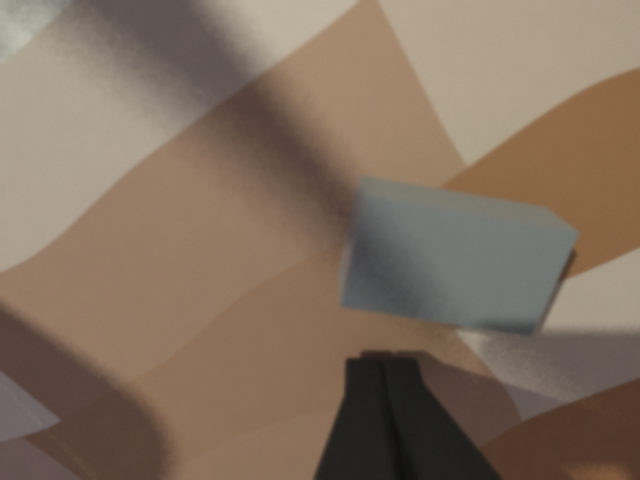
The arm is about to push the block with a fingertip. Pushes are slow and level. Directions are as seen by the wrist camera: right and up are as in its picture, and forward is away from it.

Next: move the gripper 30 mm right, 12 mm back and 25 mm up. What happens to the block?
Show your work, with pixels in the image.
The push goes from (379, 382) to (522, 286).
In the image, it goes mostly right.
The center of mass is at (445, 255).
The push's line passes below the center of mass.
Pushing right, below the center of mass, turns it counterclockwise.
Answer: It slides, and turns counterclockwise by about 30° (seen from above).
